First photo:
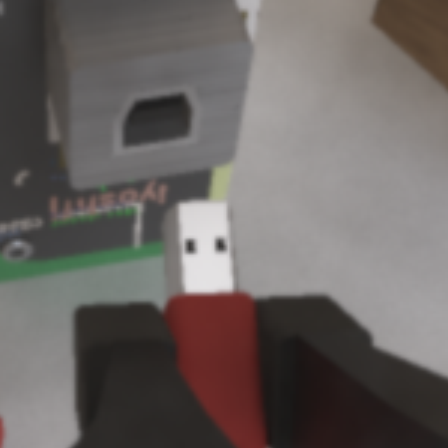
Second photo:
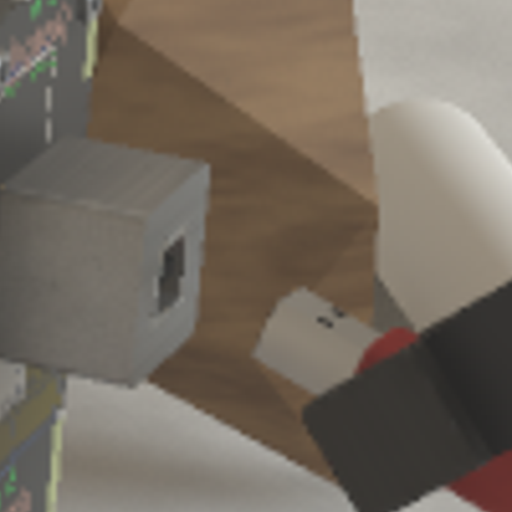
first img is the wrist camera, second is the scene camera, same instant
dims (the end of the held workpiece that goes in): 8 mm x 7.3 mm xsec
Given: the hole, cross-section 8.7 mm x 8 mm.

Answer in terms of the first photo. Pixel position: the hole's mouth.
[157, 119]
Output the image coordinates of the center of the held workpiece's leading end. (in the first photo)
[197, 212]
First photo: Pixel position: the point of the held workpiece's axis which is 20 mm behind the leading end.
[209, 371]
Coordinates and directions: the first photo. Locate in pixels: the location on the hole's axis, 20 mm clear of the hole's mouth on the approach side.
[196, 246]
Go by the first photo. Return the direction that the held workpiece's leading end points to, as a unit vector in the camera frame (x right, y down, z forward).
[-0.04, -0.98, 0.20]
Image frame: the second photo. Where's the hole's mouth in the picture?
[170, 275]
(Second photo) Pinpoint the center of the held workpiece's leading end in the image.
[277, 319]
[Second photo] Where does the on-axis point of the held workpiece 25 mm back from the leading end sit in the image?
[465, 431]
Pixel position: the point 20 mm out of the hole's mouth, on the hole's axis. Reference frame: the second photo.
[340, 310]
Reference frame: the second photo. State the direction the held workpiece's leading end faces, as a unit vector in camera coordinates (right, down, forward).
[-0.78, -0.50, 0.37]
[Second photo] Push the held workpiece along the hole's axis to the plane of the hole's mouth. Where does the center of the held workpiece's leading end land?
[175, 297]
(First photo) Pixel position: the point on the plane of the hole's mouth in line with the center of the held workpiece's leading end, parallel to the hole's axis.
[174, 137]
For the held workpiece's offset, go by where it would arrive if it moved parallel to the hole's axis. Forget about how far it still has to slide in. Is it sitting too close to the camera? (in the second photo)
No
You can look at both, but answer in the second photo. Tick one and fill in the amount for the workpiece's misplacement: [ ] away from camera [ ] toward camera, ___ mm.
Away from camera, 4 mm
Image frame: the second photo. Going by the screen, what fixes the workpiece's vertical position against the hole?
Bring it higher
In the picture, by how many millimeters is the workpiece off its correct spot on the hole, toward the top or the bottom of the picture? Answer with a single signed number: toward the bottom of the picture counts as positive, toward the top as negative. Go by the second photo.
+2 mm
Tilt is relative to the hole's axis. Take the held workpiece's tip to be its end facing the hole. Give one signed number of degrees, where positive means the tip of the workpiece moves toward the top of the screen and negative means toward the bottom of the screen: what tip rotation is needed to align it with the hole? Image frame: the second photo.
-19
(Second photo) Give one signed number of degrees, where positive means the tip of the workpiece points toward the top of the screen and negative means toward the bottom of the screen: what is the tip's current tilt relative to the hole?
19
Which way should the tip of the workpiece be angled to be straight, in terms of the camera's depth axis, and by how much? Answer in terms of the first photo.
Away from the camera, 14°
